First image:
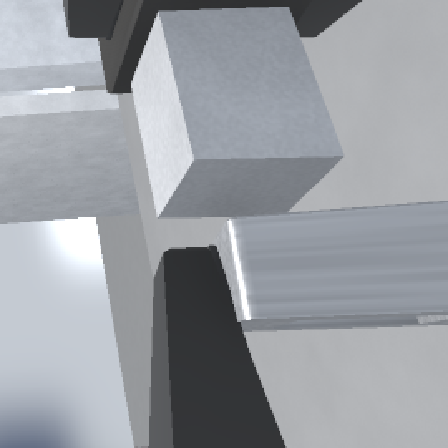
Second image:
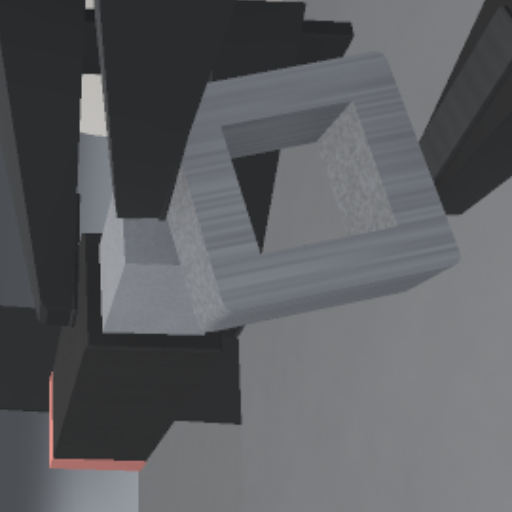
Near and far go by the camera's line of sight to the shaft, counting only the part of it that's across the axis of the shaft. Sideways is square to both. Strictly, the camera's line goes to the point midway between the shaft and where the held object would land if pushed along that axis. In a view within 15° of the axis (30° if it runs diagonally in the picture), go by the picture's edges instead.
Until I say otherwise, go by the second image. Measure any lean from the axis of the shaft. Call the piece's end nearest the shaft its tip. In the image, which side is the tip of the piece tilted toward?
Left
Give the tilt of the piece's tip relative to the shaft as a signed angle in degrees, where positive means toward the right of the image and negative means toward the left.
-6°
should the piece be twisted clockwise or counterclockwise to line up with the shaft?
clockwise
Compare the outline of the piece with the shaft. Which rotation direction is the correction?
Clockwise
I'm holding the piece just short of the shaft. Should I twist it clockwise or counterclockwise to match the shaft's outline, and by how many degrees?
Clockwise, 14 degrees.
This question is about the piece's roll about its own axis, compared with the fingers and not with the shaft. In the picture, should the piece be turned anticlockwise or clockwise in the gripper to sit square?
clockwise
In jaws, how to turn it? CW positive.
+11°
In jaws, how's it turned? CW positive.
-11°
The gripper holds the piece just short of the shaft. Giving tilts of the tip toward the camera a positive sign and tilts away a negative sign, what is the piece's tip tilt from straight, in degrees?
-10°
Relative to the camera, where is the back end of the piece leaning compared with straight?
Toward the camera
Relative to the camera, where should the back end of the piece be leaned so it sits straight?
Away from the camera
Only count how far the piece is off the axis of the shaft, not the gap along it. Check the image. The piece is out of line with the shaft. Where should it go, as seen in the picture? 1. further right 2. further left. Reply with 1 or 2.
2
